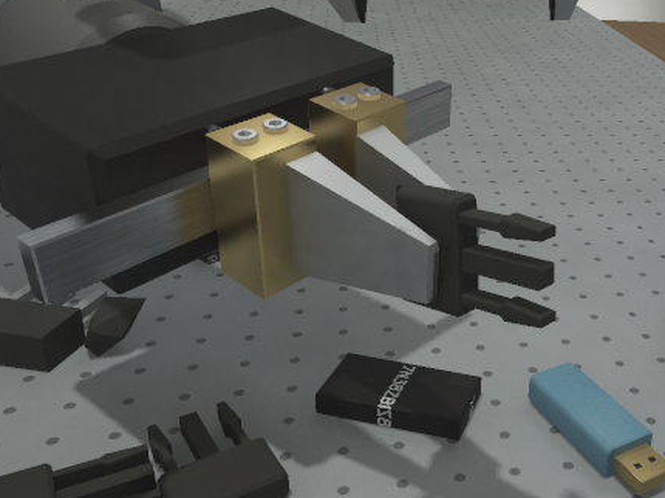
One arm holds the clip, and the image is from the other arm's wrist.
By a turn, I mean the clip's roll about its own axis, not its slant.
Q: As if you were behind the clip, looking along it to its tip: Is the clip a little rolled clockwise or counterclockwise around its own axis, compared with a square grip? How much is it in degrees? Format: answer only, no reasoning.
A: counterclockwise, 9°
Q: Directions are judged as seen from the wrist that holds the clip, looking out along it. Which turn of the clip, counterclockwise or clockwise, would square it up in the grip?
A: clockwise
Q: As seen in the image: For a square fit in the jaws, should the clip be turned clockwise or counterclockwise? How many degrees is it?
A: counterclockwise, 9°
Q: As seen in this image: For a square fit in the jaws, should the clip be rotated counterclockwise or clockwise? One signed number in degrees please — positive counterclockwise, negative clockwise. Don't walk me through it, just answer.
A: 9
